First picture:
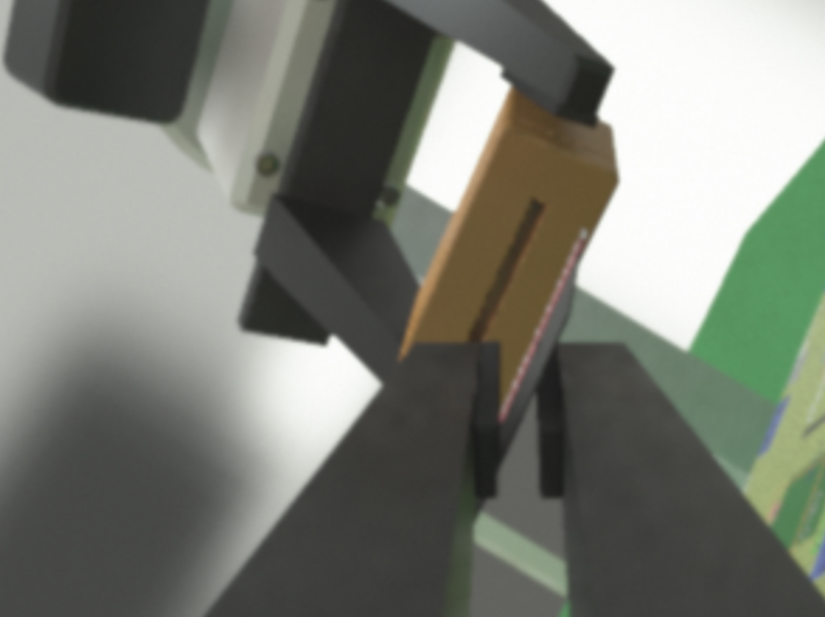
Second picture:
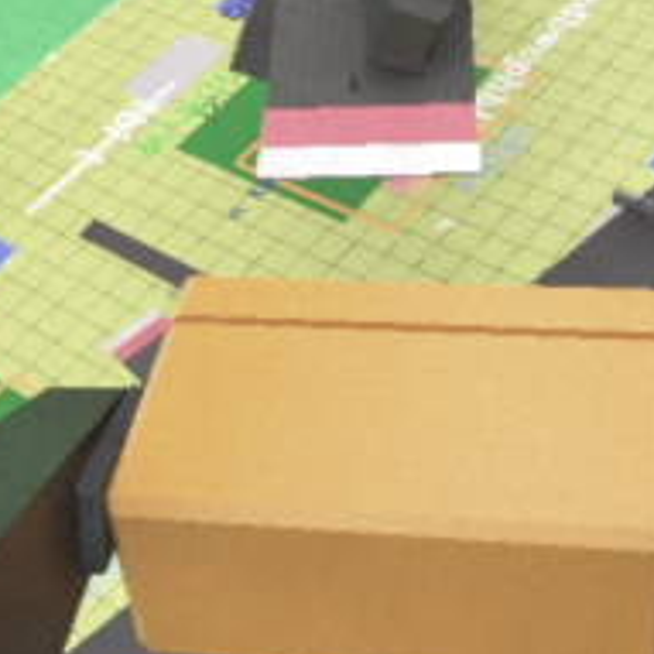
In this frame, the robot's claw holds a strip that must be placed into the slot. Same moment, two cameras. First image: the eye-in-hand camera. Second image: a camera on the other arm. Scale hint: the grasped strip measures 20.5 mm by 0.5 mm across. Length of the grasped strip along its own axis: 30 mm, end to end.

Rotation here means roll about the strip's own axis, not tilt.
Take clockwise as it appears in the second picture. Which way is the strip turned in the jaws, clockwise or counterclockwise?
Counterclockwise
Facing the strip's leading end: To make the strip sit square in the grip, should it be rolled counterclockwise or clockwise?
Clockwise
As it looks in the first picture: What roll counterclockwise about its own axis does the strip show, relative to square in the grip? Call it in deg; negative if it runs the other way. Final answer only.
-23
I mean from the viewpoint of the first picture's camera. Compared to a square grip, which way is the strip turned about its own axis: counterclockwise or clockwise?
Clockwise
